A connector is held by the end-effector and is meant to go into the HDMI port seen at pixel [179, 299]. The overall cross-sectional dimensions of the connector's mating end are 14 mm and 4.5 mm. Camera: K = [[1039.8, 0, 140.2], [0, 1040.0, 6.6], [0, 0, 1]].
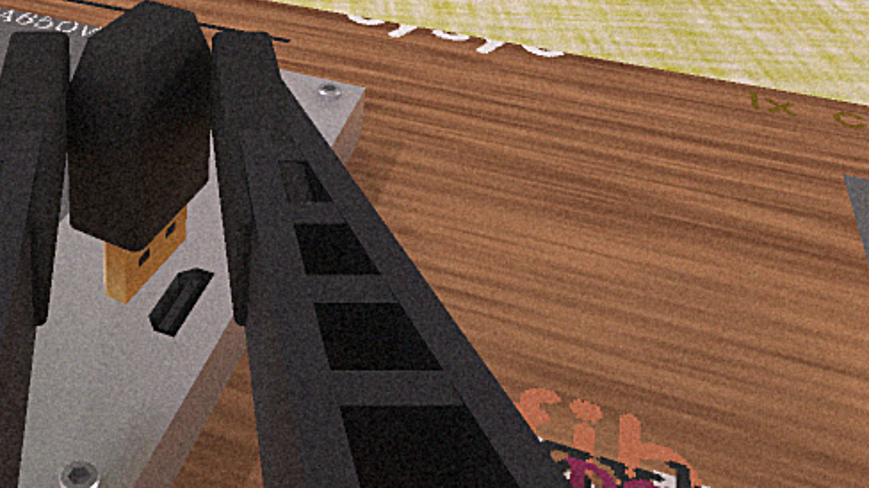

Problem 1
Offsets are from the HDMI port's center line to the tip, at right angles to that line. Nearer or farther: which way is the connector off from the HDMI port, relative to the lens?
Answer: Nearer

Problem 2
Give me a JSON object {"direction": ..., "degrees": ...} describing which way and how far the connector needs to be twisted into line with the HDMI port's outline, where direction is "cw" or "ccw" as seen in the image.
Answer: {"direction": "ccw", "degrees": 6}

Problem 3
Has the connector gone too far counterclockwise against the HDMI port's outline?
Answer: No

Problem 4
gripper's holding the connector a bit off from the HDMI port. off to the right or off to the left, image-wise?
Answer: to the left

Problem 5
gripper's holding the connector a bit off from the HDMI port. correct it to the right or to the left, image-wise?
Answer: to the right

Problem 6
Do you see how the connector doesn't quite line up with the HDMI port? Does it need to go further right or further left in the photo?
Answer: It needs to go further right.
